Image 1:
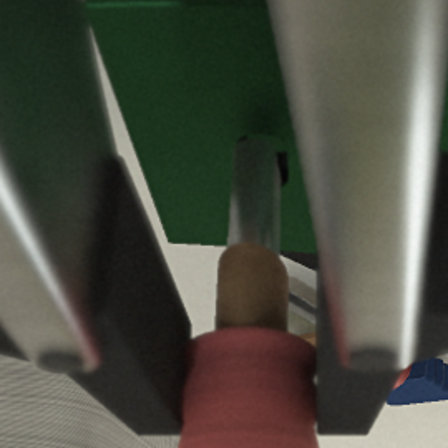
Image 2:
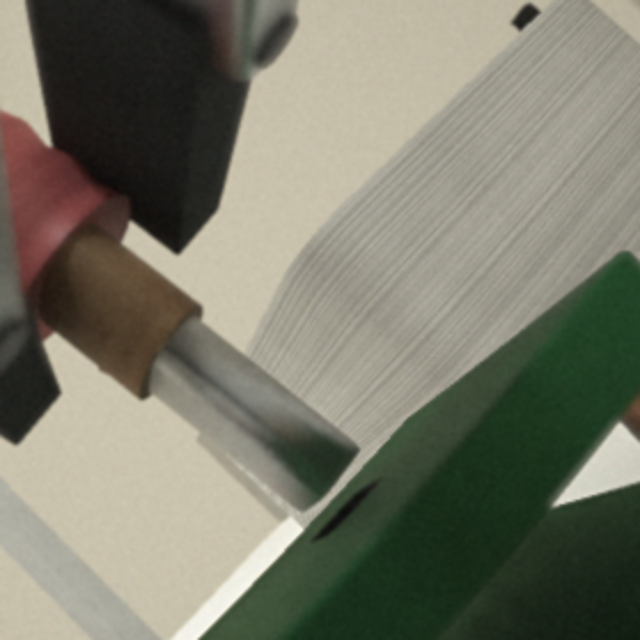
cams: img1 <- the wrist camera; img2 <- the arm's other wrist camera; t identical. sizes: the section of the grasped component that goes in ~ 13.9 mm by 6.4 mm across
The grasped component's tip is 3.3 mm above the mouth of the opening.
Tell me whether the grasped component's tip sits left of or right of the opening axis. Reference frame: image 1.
left
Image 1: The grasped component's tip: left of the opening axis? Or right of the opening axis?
left
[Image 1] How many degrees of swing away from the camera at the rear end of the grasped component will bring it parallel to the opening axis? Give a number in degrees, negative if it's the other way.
1
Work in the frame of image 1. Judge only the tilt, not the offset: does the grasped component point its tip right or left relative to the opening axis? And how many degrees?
left, 6°
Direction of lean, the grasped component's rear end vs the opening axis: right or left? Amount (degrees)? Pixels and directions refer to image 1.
right, 6°
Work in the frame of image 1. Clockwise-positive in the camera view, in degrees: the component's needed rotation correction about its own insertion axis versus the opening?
3°
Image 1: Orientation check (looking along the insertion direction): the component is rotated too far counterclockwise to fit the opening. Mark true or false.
True
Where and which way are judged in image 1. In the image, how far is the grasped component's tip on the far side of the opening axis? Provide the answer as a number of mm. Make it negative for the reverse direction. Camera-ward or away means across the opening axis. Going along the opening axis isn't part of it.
-4.3
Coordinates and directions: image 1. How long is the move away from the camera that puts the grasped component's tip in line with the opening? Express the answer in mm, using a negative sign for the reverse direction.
4.3
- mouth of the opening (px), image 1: (263, 162)
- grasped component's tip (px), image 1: (258, 163)
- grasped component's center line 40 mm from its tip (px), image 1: (250, 401)
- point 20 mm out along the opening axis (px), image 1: (247, 266)
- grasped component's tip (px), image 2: (330, 482)
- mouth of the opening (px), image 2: (345, 511)
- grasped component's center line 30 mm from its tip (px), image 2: (96, 296)
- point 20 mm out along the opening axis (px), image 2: (206, 376)
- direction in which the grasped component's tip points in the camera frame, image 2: [0.77, 0.62, -0.14]
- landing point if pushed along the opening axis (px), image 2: (354, 505)
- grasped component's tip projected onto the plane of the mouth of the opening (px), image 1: (260, 147)
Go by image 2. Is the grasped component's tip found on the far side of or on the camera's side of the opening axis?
camera's side
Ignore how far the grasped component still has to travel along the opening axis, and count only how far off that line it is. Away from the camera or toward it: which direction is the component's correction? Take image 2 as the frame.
Away from the camera.
